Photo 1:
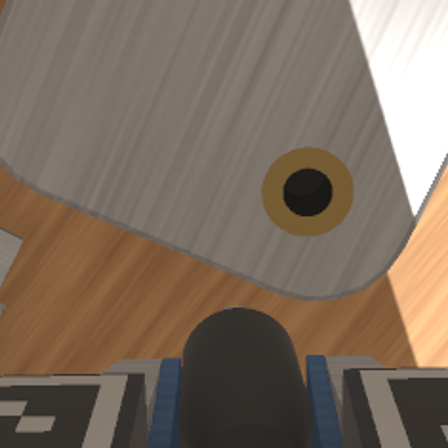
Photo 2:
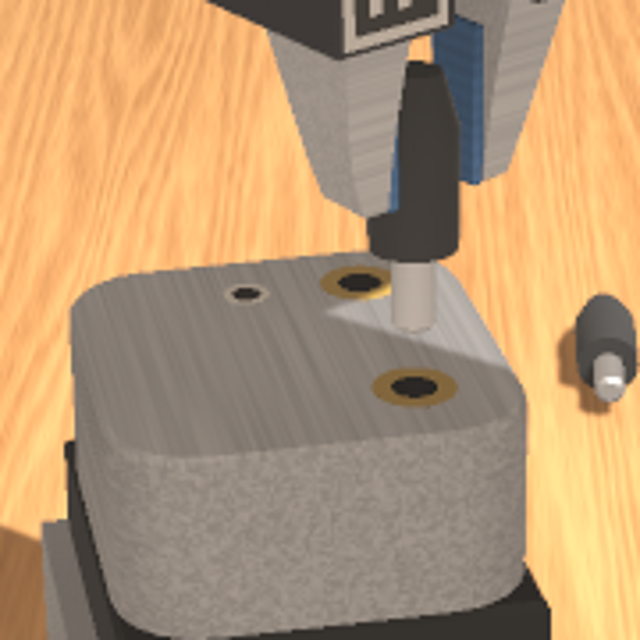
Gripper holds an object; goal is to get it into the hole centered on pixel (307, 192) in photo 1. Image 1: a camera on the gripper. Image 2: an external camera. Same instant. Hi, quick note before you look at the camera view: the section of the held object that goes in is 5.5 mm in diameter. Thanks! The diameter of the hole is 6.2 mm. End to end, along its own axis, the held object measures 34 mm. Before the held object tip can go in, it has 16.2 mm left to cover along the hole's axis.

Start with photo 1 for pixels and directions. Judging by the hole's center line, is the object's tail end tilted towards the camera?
Yes
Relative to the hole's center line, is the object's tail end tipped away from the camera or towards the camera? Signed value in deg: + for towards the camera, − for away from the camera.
2.7
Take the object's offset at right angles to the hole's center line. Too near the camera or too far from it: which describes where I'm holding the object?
Too far from it.
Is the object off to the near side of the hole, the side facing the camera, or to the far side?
far
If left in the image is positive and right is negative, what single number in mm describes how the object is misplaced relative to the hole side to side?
+10 mm
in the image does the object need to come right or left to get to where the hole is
right
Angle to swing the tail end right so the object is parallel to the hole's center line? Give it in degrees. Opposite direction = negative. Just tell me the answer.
-2.6
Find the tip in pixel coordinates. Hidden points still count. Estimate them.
(234, 327)
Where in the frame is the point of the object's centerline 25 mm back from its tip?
(245, 419)
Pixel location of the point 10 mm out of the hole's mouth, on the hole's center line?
(313, 213)
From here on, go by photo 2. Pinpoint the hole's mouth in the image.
(414, 387)
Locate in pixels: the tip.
(413, 327)
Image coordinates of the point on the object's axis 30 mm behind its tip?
(412, 102)
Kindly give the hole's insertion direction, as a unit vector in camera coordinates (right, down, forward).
[0.05, 0.91, 0.41]
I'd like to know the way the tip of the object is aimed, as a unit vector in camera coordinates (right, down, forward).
[0.05, 0.94, 0.35]
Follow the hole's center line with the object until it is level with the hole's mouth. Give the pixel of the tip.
(413, 439)
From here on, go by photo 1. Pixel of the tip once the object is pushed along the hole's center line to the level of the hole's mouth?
(234, 280)
